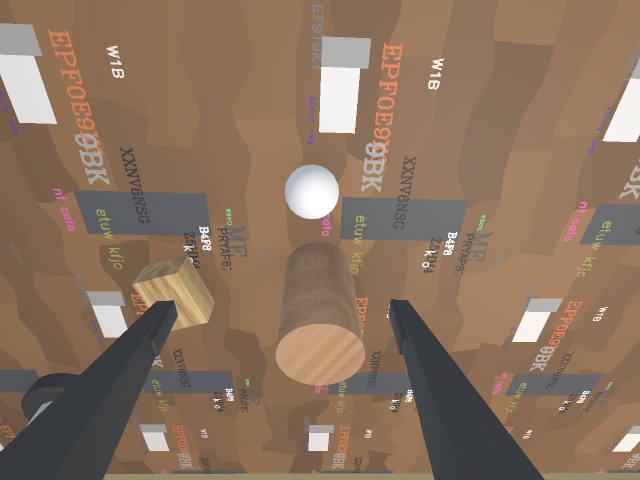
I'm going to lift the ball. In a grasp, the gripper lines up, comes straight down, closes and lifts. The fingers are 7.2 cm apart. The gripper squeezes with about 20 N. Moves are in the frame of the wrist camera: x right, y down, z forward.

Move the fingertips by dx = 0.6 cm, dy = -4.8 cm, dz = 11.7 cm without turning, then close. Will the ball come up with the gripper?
No

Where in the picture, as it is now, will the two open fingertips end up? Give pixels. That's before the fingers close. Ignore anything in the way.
[258, 202] and [364, 202]

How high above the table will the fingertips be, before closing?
3.4 cm

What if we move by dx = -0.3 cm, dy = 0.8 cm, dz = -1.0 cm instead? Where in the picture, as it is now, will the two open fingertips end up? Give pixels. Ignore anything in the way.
[153, 339] and [385, 337]

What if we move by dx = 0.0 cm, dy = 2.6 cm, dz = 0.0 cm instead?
[176, 384] and [389, 382]
